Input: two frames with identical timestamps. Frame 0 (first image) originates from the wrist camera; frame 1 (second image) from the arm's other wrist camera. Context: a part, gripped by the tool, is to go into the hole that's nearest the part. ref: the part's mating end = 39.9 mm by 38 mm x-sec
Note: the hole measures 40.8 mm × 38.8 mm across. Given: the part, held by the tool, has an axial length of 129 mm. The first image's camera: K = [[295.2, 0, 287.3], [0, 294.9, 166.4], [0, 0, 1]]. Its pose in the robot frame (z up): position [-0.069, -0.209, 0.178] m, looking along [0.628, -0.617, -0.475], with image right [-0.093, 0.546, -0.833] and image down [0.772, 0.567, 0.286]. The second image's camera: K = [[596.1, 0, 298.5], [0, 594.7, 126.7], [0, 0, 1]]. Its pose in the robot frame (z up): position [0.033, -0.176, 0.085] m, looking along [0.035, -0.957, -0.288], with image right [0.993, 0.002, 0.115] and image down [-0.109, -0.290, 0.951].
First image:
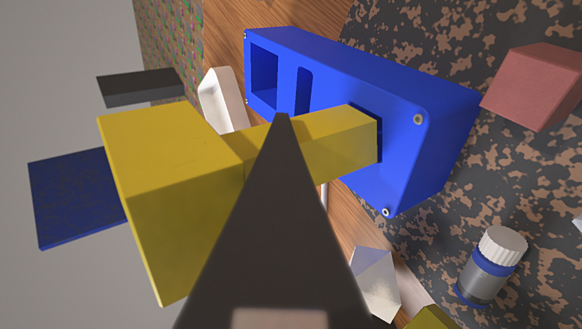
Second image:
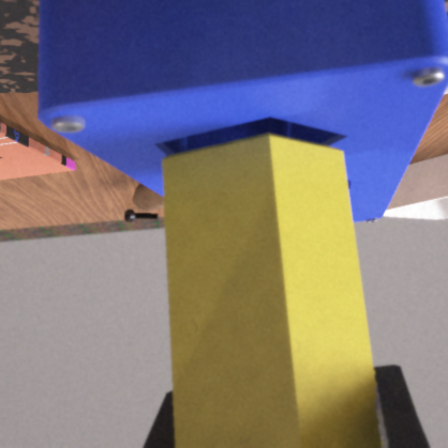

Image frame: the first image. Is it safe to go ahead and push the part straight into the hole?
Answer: Yes. It's lined up and straight, so push it straight in.
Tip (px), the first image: (356, 136)
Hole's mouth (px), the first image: (358, 135)
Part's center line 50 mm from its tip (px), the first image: (288, 158)
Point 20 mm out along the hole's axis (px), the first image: (334, 143)
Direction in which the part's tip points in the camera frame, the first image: [0.83, -0.28, 0.48]
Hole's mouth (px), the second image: (250, 148)
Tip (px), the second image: (250, 159)
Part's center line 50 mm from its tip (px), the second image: (272, 397)
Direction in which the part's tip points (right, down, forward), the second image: [-0.11, -0.95, 0.29]
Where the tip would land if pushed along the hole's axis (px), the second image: (249, 148)
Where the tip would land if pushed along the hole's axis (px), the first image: (359, 135)
